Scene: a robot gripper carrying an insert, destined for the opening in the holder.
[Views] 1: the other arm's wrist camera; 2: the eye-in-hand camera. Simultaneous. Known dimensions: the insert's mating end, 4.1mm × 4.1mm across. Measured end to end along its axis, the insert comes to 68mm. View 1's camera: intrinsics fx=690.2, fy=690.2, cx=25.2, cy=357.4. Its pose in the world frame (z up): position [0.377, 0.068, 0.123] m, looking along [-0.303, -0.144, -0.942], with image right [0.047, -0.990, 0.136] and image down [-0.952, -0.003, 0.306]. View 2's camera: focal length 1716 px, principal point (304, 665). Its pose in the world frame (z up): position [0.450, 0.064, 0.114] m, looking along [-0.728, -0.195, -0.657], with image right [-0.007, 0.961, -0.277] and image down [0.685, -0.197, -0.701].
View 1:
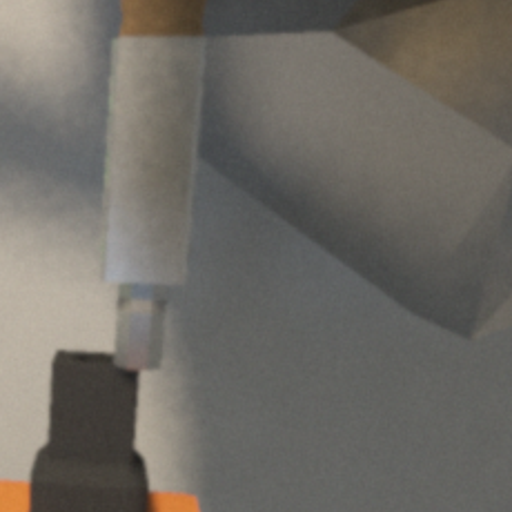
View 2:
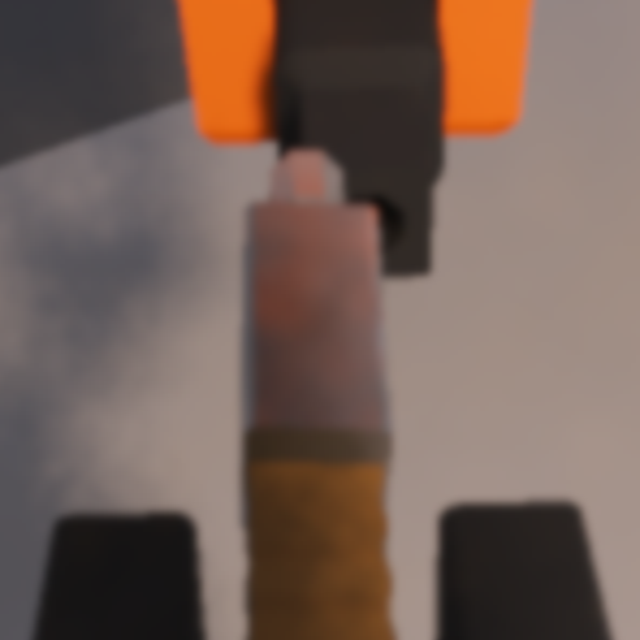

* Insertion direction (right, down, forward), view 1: [-0.04, 0.98, 0.18]
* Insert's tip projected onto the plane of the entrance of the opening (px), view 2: (304, 178)
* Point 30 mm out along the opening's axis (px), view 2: (395, 605)
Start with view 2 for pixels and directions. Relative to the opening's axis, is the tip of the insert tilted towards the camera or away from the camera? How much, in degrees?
2 deg away
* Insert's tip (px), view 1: (137, 365)
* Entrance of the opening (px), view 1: (95, 358)
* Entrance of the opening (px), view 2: (368, 226)
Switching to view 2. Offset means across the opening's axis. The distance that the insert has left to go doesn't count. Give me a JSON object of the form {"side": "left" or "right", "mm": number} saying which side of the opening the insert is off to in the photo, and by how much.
{"side": "left", "mm": 4}
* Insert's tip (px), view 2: (305, 180)
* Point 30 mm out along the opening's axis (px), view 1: (115, 12)
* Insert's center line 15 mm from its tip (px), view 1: (150, 188)
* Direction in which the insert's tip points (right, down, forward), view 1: [-0.03, 0.98, 0.22]
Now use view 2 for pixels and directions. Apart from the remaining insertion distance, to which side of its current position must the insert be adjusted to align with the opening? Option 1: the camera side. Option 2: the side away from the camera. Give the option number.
2
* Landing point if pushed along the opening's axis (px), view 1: (137, 367)
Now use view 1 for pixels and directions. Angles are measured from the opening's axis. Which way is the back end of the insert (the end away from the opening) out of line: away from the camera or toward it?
Toward it
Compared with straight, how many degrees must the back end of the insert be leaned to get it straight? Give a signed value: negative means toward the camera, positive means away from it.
+2°
